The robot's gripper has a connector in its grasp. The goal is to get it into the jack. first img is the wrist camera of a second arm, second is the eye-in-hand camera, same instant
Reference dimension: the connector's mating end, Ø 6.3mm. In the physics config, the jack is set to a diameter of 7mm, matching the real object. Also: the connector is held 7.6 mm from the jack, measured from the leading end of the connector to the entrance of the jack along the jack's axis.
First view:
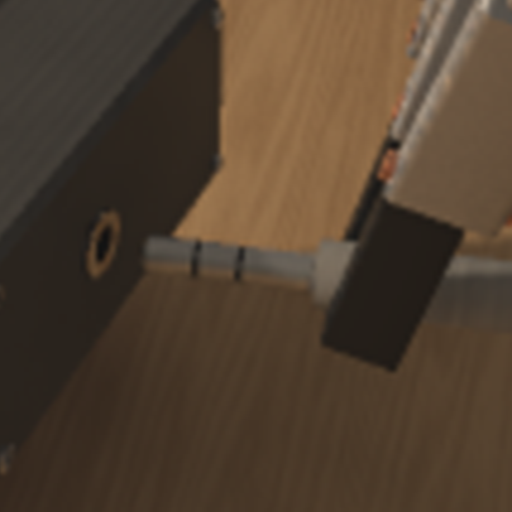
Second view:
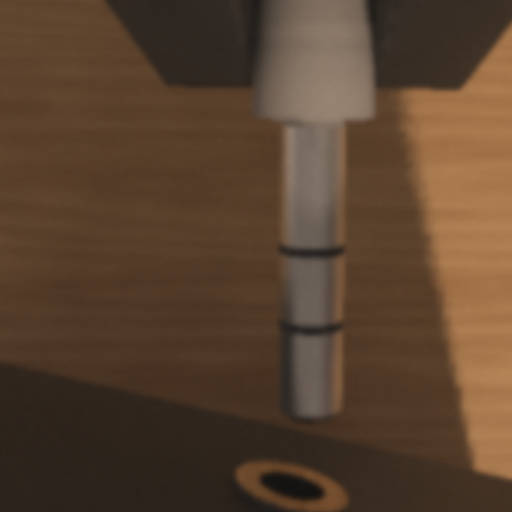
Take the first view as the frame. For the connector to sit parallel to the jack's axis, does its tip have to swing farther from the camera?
Yes
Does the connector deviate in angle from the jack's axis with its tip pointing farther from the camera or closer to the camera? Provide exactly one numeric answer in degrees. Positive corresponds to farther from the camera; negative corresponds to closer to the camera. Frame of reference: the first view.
-9
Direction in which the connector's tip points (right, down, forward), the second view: [-0.01, 1.00, 0.09]
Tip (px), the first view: (143, 252)
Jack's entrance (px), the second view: (291, 486)
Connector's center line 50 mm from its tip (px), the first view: (436, 288)
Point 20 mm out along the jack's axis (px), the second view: (337, 295)
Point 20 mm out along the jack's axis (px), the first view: (210, 274)
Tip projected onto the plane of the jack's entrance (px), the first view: (103, 240)
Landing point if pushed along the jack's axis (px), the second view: (291, 488)
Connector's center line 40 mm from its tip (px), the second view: (314, 12)
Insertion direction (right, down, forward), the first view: [-0.92, -0.22, 0.31]
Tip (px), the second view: (309, 416)
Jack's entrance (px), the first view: (103, 244)
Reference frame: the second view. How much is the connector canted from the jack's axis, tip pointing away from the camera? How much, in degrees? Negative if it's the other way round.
1
